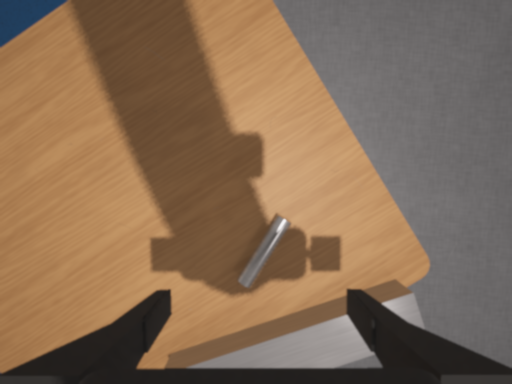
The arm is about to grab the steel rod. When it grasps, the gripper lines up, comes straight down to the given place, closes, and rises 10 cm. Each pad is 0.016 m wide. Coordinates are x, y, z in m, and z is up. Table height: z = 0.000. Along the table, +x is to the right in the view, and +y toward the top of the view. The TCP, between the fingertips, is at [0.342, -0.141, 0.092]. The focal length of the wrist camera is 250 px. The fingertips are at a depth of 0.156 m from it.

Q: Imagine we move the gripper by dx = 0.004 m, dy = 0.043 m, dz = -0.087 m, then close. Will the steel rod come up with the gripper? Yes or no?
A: No
